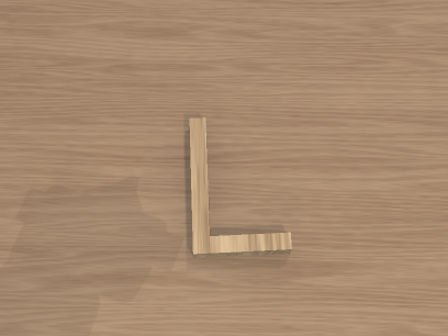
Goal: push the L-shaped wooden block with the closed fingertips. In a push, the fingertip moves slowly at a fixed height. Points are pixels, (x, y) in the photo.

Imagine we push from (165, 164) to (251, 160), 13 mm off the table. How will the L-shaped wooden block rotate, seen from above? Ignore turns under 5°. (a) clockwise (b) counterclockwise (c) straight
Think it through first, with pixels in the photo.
In the photo, it goes mostly right.
The center of mass is at (217, 206).
The push's line passes above the center of mass.
Pushing right, above the center of mass, turns it clockwise.
Answer: a
